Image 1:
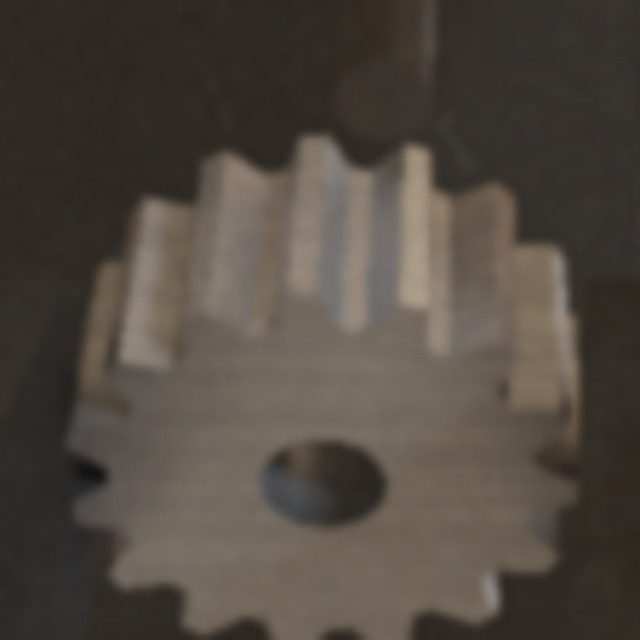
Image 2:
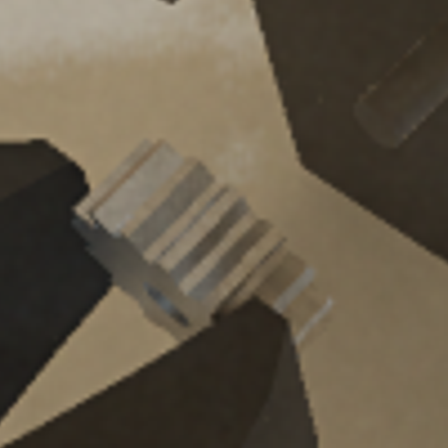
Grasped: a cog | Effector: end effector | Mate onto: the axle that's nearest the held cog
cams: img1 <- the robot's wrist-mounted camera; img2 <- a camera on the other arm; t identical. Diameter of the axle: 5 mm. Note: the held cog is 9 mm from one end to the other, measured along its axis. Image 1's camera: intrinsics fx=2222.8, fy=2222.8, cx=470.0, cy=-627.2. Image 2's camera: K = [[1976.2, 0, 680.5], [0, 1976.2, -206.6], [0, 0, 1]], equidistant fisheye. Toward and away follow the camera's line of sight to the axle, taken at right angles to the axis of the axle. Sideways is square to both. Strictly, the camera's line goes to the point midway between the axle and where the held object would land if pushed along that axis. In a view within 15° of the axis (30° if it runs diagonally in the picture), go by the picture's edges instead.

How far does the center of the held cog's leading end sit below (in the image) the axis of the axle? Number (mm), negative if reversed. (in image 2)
-1.6
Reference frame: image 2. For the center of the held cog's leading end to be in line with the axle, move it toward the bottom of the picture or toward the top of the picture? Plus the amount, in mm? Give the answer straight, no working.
down, 1.6 mm
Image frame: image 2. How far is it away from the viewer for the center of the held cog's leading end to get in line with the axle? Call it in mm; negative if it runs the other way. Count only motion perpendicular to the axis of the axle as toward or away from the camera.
-0.4
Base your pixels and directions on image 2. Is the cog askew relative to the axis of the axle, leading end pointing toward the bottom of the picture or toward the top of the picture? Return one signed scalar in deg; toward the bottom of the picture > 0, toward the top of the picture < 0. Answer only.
-2.4
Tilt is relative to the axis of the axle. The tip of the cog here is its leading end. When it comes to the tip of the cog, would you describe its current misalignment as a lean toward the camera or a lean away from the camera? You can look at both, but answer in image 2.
Toward
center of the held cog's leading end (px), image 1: (334, 318)
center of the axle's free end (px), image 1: (382, 100)
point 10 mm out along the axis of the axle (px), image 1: (375, 240)
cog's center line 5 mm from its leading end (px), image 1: (328, 412)
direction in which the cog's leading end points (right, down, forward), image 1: [0.00, -0.42, 0.91]
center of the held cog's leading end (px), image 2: (235, 232)
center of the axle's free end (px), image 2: (374, 125)
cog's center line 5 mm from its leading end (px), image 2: (195, 274)
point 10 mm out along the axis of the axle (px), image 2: (295, 202)
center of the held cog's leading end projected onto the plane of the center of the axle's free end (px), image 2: (360, 112)
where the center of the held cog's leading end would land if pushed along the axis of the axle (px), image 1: (351, 91)
